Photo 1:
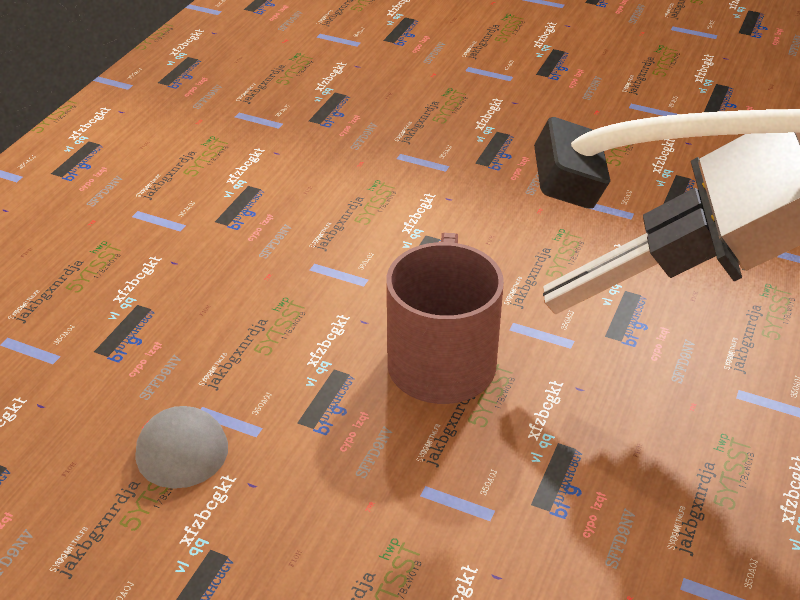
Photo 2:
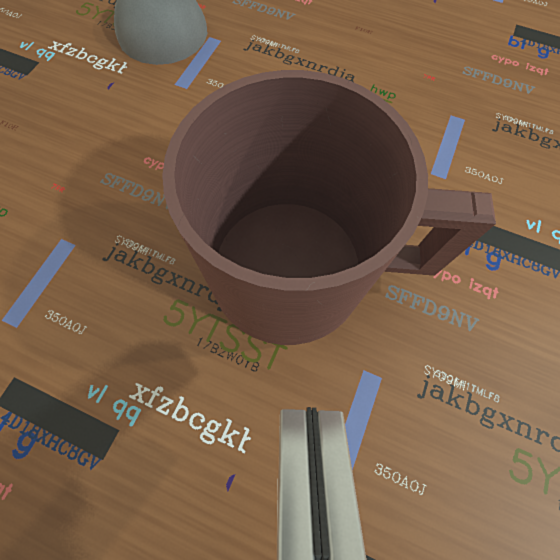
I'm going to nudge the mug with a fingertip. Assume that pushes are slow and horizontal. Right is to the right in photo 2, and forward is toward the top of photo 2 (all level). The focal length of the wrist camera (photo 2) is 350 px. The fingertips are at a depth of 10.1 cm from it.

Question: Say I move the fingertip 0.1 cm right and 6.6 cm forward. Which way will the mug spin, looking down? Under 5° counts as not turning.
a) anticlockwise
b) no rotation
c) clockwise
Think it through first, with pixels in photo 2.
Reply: The push goes from (309, 423) to (306, 223).
In photo 2, it goes mostly up.
The center of mass is at (303, 239). Projected to the push's height, it's at (308, 208).
The push's line passes through the center of mass.
Pushing up, through the center of mass, slides it with almost no turn.
Answer: b

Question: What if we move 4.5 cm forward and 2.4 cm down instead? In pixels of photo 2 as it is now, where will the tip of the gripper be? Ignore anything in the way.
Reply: (300, 298)

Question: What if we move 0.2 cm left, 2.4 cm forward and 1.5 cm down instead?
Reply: (299, 348)
